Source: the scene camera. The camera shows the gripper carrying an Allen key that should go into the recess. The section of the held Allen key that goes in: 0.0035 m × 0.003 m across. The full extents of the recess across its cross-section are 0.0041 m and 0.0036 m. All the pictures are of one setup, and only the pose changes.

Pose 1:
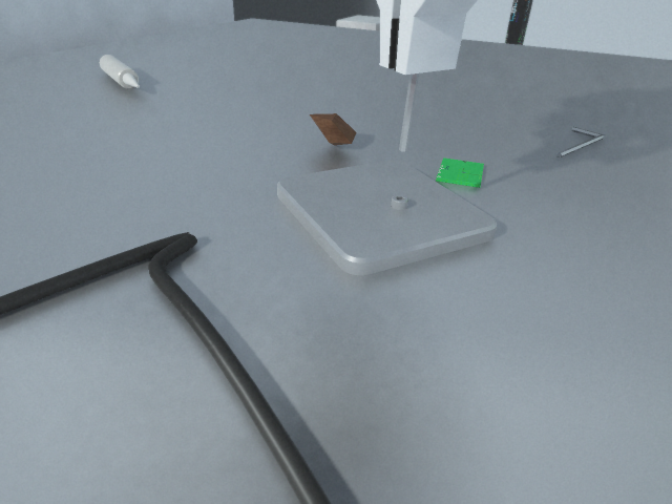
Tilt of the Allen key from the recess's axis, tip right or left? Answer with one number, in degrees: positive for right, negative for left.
-2

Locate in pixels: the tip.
[402, 150]

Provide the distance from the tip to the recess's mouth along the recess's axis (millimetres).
23.3

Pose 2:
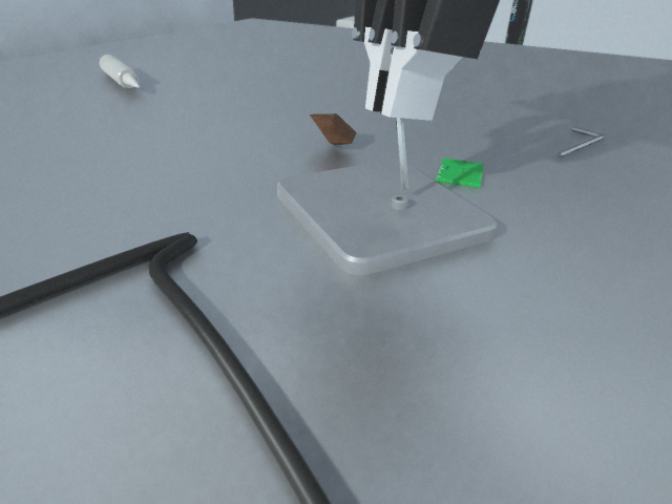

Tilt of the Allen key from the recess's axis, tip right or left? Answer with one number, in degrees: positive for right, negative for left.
+11

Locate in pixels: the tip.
[405, 189]

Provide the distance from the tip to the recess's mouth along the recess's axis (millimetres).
0.5

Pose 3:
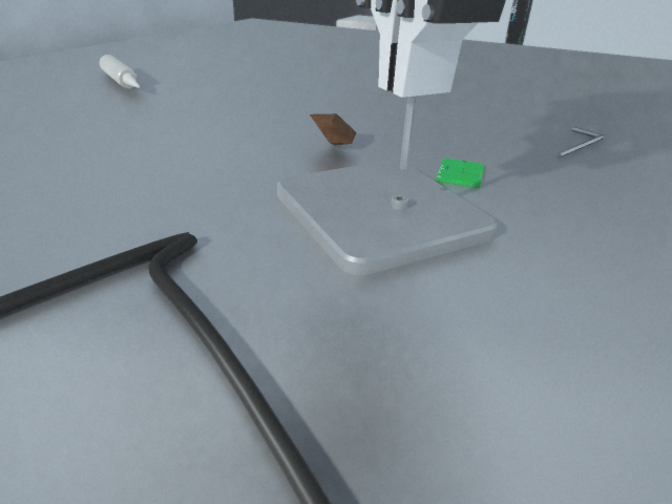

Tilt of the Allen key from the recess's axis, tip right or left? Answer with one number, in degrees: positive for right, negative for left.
0

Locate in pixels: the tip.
[403, 168]

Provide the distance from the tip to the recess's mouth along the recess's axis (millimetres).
14.4

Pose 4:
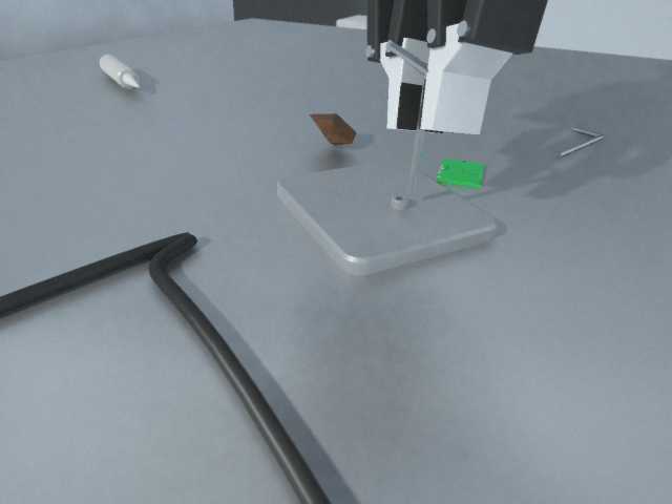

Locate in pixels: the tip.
[411, 191]

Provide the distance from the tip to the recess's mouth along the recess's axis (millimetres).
2.4

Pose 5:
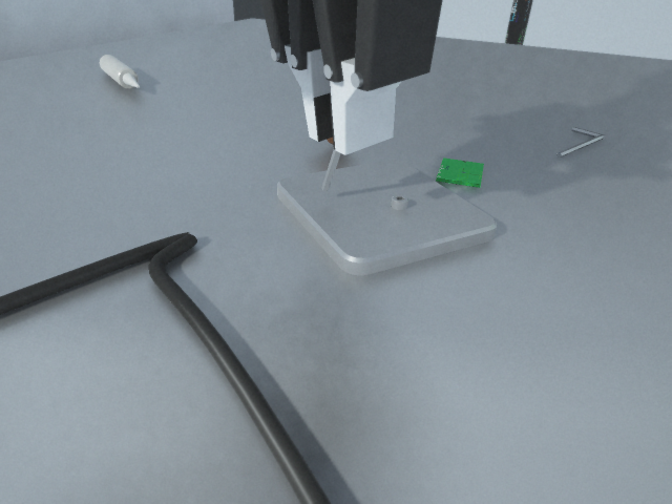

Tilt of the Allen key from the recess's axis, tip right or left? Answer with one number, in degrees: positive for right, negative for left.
-13

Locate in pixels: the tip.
[325, 189]

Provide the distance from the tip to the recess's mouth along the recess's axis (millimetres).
1.4

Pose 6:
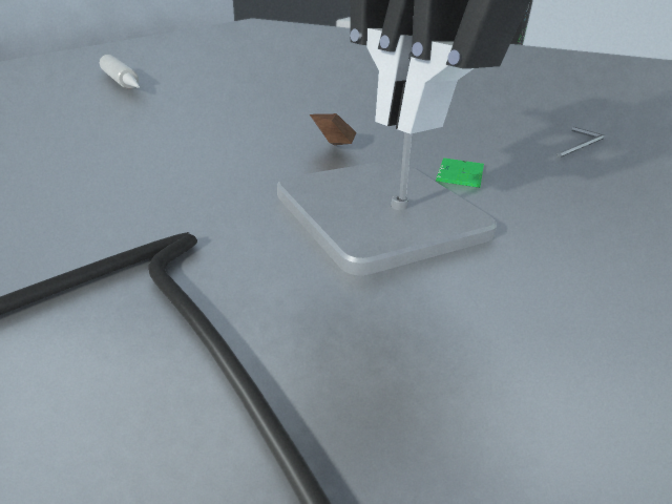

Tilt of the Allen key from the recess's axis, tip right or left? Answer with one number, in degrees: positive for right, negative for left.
+2

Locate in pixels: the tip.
[402, 198]

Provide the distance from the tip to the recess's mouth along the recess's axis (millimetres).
0.7

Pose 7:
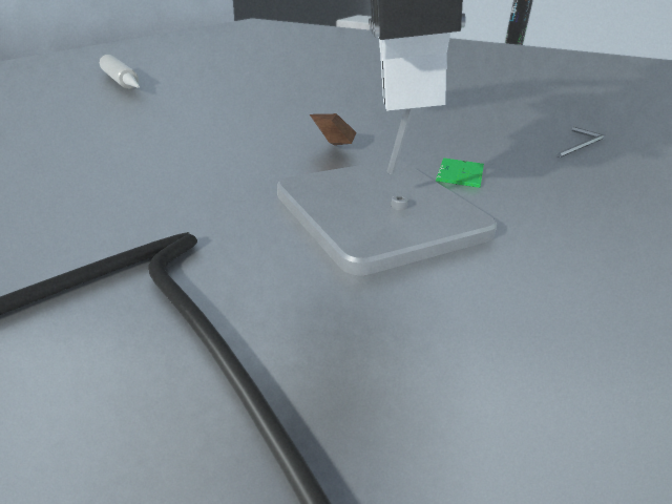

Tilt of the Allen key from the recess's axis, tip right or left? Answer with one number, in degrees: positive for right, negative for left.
-10

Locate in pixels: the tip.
[390, 172]

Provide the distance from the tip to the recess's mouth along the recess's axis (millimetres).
8.5

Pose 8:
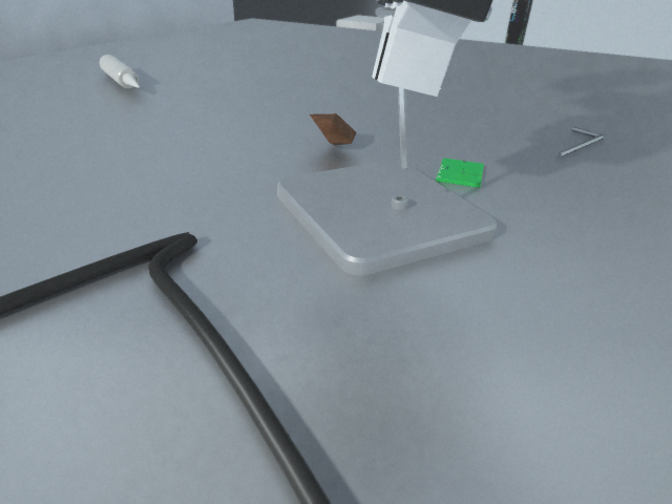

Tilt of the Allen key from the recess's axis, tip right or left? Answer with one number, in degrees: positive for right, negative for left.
+9

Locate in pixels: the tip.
[405, 168]

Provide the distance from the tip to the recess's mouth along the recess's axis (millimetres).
15.8
